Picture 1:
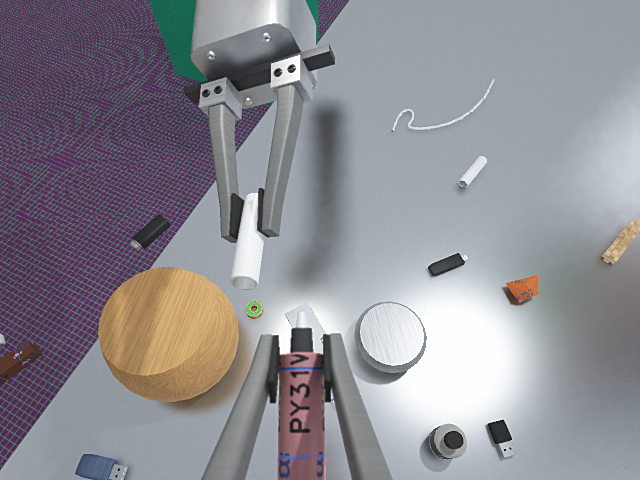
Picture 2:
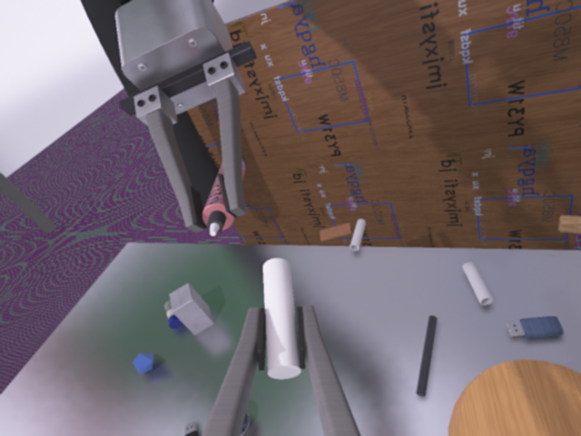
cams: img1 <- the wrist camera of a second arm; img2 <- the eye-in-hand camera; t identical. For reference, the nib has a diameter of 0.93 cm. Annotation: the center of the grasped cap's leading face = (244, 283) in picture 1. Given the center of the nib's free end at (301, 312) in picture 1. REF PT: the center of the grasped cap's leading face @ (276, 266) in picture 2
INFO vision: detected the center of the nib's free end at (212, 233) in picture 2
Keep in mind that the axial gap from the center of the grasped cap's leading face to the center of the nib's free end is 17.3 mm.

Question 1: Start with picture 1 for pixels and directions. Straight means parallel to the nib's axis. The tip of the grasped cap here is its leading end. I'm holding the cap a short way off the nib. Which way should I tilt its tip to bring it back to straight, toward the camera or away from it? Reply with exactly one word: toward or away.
away

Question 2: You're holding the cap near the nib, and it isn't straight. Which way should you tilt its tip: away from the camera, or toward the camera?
away

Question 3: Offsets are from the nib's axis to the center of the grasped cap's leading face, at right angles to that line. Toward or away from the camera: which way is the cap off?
Away from the camera

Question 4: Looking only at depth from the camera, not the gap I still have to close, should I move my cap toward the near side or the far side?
Toward the near side.

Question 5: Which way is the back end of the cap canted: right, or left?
It's canted right.

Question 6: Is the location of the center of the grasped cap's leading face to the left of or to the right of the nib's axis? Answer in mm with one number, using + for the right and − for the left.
-24.6

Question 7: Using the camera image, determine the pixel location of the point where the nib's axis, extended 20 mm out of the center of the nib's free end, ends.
(301, 264)

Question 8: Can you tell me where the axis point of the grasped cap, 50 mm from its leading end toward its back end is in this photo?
(256, 202)

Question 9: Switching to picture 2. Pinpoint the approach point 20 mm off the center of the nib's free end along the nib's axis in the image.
(205, 256)

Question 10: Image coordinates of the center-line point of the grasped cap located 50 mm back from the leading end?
(284, 370)

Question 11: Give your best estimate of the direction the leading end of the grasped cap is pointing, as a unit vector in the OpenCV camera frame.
[-0.09, -0.71, 0.70]

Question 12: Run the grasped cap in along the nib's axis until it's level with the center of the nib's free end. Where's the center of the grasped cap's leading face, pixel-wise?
(277, 246)

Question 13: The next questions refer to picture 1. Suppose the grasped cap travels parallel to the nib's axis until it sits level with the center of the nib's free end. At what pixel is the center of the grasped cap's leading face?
(242, 321)

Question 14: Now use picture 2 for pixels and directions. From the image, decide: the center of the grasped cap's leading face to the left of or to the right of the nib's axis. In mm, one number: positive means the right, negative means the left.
33.4
